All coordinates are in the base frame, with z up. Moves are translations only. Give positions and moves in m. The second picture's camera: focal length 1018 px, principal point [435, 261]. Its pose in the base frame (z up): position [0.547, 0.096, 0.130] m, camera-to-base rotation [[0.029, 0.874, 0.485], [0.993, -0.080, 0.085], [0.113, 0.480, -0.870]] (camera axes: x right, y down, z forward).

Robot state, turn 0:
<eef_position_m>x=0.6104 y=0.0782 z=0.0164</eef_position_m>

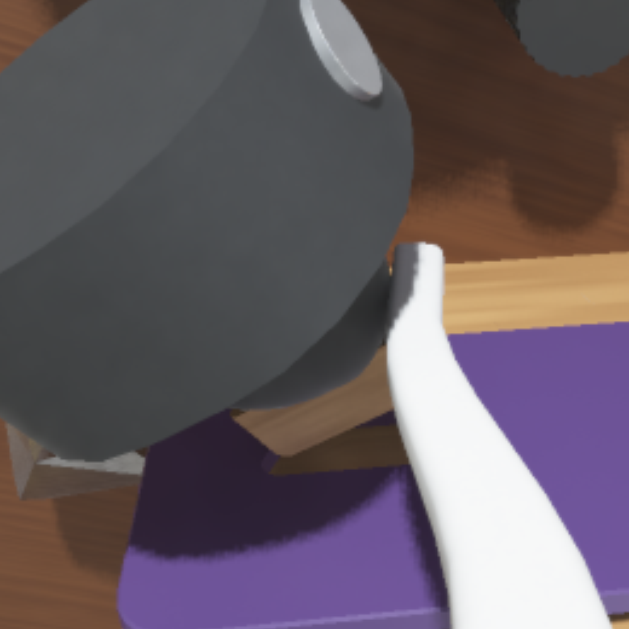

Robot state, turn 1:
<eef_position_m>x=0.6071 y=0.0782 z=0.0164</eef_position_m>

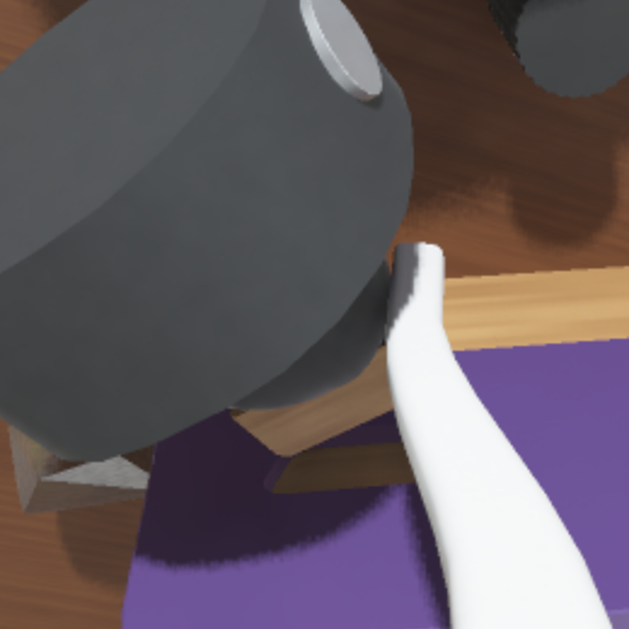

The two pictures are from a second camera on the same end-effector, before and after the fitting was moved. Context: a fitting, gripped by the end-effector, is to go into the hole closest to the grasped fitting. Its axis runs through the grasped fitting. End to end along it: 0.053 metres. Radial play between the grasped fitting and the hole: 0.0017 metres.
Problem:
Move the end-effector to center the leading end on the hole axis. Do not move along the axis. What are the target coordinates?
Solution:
x=0.6071 y=0.0784 z=0.0074
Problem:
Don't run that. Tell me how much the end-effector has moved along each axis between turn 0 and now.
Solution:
x=-0.0033 y=0.0000 z=0.0000
